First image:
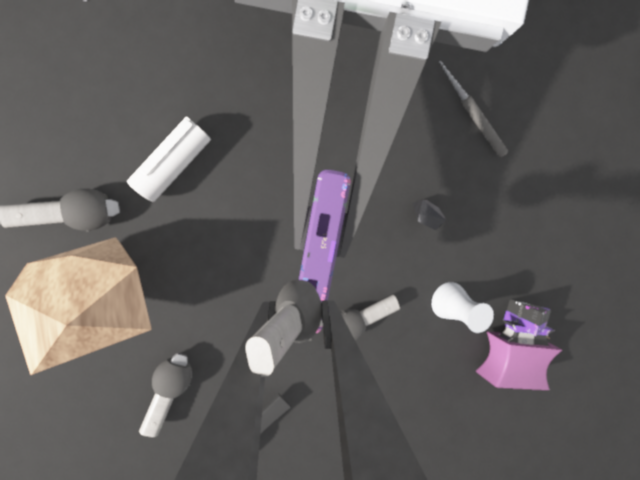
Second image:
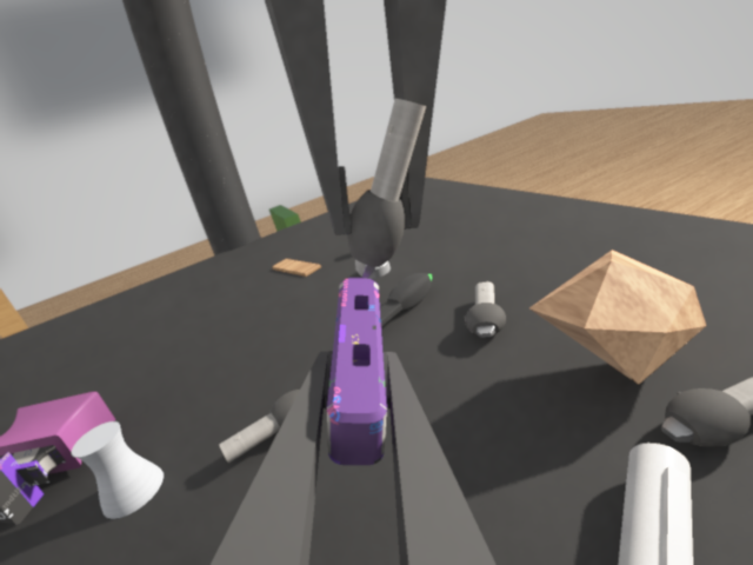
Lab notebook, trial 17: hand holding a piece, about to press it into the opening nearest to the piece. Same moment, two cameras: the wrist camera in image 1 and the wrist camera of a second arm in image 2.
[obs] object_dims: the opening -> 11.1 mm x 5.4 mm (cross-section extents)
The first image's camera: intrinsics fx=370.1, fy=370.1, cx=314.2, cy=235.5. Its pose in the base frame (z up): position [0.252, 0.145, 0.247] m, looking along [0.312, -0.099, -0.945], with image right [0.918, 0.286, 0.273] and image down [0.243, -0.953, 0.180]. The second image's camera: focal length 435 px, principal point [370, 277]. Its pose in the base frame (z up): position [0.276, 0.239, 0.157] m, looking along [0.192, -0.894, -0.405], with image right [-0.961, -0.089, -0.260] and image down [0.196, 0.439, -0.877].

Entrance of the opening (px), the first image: [311, 290]
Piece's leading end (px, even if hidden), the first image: [310, 297]
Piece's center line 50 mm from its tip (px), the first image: [268, 346]
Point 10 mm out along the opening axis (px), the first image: [310, 296]
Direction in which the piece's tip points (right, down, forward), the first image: [0.25, -0.15, 0.96]
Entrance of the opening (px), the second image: [361, 302]
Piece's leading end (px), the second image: [362, 273]
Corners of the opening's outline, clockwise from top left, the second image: [354, 295], [368, 295], [369, 310], [353, 310]
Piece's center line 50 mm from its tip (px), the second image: [403, 127]
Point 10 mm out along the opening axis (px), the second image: [362, 277]
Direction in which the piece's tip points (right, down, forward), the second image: [-0.26, 0.90, 0.34]
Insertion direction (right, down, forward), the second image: [-0.03, 0.90, 0.44]
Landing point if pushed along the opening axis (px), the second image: [361, 302]
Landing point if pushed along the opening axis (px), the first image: [310, 290]
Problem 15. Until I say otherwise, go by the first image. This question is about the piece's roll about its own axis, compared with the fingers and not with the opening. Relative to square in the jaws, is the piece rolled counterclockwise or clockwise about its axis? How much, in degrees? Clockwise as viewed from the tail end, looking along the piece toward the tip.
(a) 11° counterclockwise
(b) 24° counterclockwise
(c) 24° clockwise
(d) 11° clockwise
a
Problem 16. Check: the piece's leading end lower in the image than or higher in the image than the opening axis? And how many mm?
0.0 mm
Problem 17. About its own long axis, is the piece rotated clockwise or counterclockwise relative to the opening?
Counterclockwise
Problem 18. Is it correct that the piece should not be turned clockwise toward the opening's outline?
No
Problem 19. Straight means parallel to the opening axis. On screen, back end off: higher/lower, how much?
Lower, 3°
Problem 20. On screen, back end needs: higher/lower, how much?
Higher, 3°
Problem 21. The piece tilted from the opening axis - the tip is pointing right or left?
Right
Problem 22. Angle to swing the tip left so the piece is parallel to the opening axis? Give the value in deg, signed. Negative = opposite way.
14
